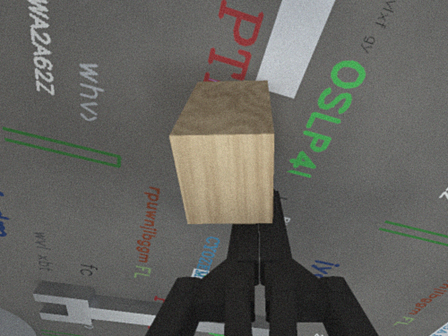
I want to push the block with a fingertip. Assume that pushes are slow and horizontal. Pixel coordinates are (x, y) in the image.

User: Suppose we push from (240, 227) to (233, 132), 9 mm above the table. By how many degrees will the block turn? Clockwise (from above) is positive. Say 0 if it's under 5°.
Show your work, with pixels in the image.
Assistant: In the image, it goes mostly up.
The center of mass is at (231, 145). Projected to the push's height, it's at (233, 128).
The push's line passes through the center of mass.
Pushing up, through the center of mass, slides it with almost no turn.
Answer: 0
